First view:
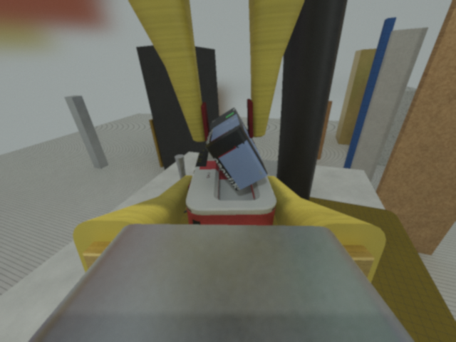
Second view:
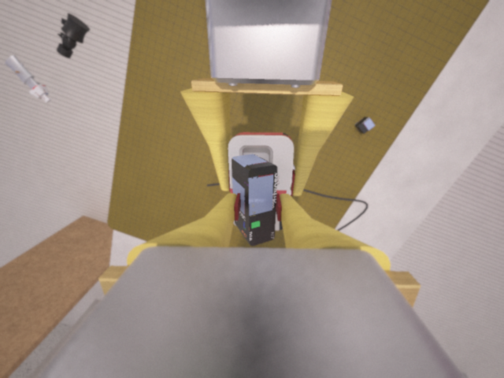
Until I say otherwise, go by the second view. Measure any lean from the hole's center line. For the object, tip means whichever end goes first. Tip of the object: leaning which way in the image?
Left

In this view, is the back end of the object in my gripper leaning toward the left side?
No

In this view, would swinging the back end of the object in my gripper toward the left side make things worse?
No

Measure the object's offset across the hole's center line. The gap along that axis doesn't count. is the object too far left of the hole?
yes

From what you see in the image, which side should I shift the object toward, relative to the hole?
The right

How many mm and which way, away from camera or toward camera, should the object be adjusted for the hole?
4.7 mm toward the camera.
